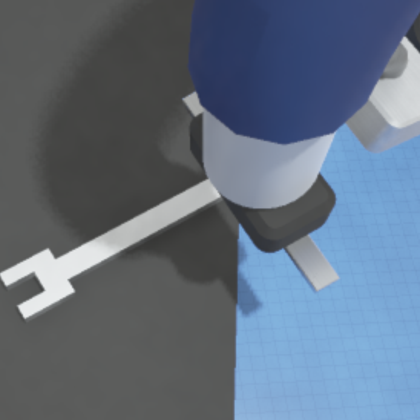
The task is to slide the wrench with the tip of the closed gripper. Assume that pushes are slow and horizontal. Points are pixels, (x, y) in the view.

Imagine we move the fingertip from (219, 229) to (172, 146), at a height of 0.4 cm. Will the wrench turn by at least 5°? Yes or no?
Yes
